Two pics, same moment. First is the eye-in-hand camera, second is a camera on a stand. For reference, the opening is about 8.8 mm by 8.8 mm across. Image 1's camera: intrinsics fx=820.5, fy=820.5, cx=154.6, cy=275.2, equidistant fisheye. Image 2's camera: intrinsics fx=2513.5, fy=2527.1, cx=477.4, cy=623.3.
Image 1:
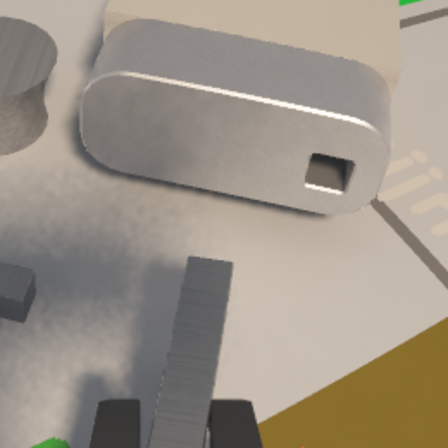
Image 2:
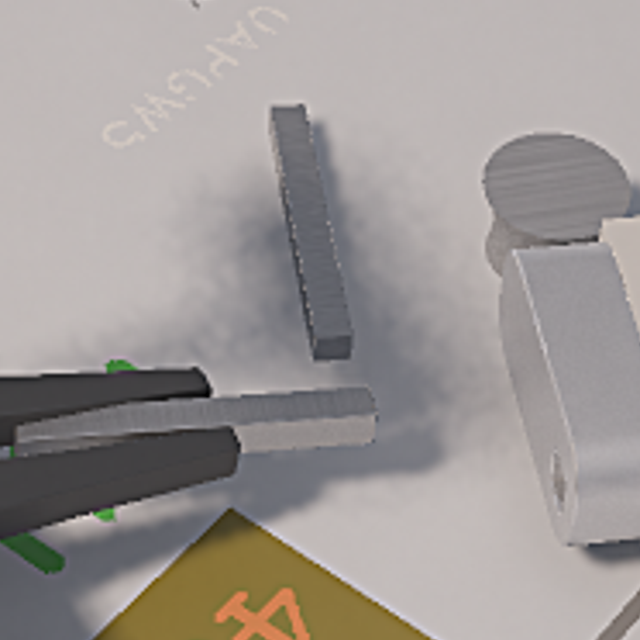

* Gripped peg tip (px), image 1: (209, 272)
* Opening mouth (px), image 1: (329, 174)
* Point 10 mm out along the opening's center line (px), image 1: (326, 209)
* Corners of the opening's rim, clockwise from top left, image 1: (312, 153), (355, 163), (344, 193), (302, 184)
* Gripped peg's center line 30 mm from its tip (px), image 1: (182, 420)
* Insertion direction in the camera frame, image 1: [0.20, -0.77, 0.61]
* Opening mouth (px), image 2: (557, 481)
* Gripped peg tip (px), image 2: (371, 414)
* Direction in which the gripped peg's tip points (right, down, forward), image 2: [0.96, -0.09, 0.25]
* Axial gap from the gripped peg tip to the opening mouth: 32.2 mm
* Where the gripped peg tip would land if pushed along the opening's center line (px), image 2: (536, 398)
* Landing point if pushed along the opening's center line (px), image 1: (235, 148)
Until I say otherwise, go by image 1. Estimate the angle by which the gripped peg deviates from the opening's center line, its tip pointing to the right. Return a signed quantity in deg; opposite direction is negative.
-1
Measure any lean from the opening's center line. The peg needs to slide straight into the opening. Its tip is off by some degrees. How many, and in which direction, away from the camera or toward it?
3 degrees, away from the camera.
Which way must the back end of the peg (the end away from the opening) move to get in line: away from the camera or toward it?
Away from the camera
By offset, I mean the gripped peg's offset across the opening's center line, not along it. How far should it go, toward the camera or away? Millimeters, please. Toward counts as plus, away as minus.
-3.3 mm
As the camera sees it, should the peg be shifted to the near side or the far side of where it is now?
the far side
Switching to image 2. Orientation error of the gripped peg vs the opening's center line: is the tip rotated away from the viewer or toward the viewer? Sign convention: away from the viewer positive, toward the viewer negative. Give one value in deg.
3
